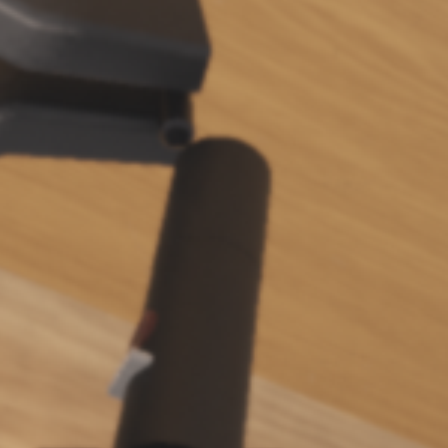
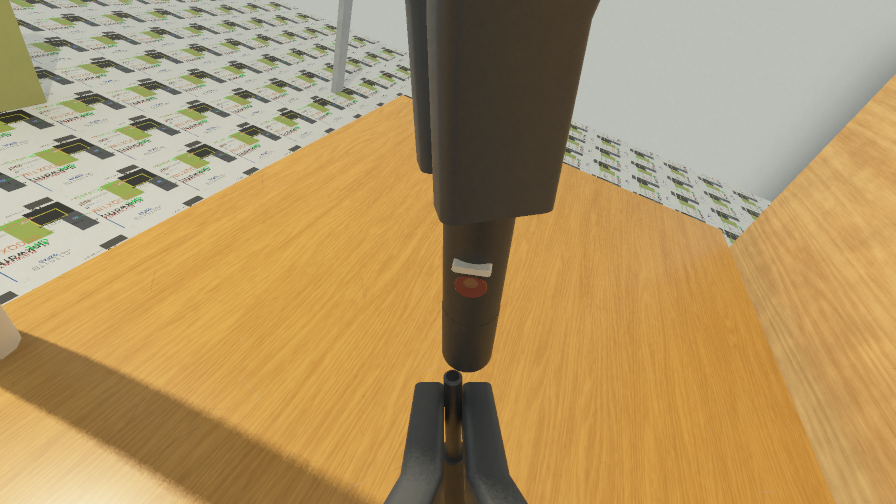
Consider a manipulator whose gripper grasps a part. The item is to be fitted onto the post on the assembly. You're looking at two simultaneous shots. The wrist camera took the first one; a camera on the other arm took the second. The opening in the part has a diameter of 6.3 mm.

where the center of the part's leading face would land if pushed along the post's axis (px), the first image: (221, 169)

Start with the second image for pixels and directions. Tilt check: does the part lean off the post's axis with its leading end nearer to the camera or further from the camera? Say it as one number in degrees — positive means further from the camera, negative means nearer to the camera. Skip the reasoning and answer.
8.6

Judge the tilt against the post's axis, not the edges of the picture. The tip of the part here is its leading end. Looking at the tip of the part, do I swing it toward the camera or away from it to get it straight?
Toward
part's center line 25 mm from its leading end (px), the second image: (471, 301)
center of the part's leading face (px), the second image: (466, 349)
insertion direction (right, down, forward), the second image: [0.02, 0.80, 0.60]
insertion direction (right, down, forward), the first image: [0.01, -0.54, 0.84]
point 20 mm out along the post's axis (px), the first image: (180, 218)

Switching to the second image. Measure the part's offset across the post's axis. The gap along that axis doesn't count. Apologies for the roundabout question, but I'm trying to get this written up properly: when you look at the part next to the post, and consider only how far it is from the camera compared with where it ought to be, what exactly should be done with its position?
Move it closer to the camera

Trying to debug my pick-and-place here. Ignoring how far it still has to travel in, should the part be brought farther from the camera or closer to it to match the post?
Closer
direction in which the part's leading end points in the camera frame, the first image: [0.17, -0.53, 0.83]
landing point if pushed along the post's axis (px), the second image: (466, 353)
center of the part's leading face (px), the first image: (222, 175)
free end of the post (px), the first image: (177, 137)
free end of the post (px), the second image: (452, 375)

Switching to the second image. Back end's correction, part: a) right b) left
b

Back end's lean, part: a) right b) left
a
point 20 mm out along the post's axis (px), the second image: (452, 330)
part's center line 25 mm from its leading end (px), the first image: (205, 280)
